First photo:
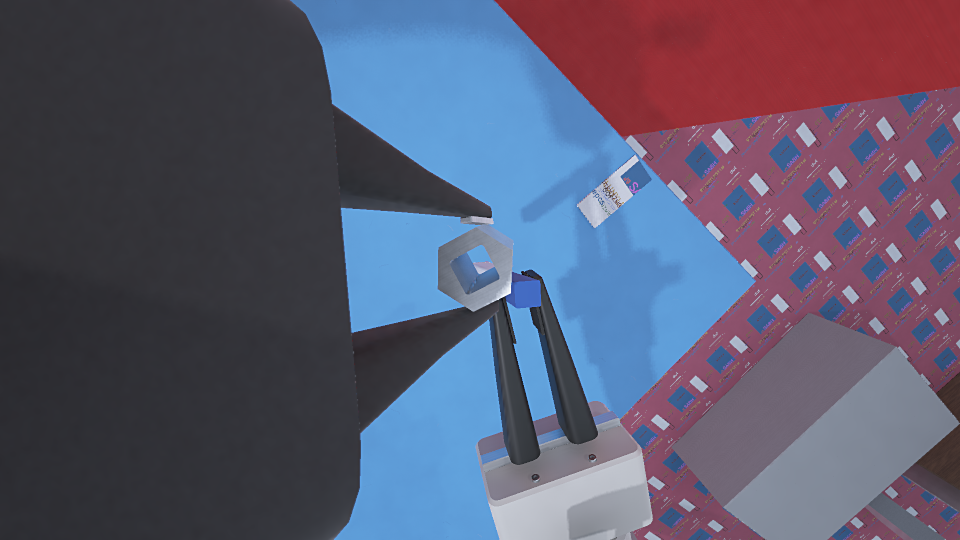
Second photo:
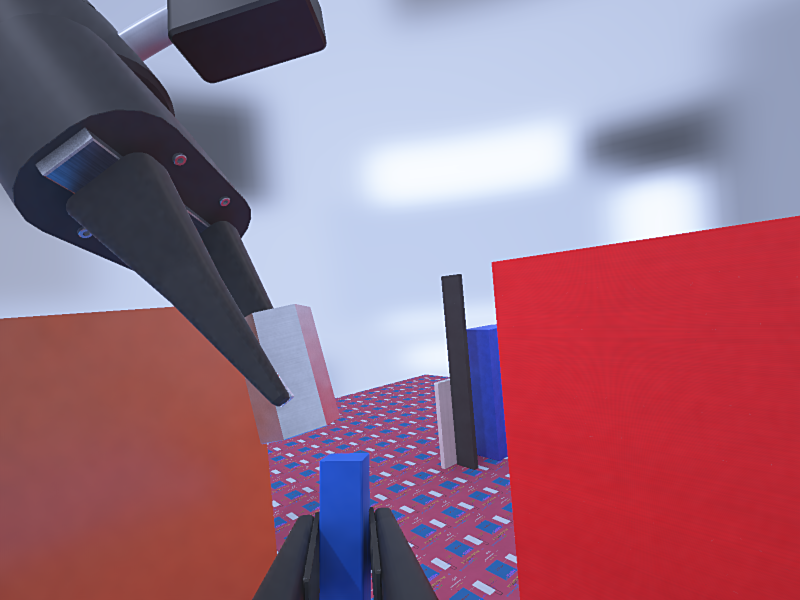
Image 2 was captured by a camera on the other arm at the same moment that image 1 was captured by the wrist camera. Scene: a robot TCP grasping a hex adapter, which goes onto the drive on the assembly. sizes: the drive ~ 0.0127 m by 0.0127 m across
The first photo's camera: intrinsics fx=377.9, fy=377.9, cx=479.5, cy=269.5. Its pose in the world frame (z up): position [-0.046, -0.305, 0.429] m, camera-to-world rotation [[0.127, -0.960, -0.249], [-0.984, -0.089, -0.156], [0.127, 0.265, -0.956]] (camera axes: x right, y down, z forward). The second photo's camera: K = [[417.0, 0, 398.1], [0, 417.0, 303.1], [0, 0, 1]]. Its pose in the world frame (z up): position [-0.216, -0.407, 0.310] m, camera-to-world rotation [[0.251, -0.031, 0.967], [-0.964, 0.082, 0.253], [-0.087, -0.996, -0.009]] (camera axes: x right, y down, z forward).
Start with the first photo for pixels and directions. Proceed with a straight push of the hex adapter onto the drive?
Not yet. Swing the hex adapter's back end 14.5° to the right and 4.5° toward the top of the picture, pivoting on its leading end. Twist it 25.0° clockwise, as seen from its back end. Move the hex adapter 22 mm to the right and 19 mm toward the bottom of the picture. Then push it straight on.
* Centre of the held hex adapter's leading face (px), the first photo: (484, 255)
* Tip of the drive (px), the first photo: (527, 294)
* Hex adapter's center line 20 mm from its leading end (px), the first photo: (480, 261)
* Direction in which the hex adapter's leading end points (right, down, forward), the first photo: [0.09, -0.15, 0.98]
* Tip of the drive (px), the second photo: (345, 457)
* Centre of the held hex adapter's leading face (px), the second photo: (302, 430)
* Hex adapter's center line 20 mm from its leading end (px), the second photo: (288, 376)
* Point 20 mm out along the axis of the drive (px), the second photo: (345, 389)
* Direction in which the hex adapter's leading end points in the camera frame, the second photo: [0.28, 0.95, -0.13]
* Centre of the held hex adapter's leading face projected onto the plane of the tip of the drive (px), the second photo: (301, 446)
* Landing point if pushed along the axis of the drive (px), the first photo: (482, 254)
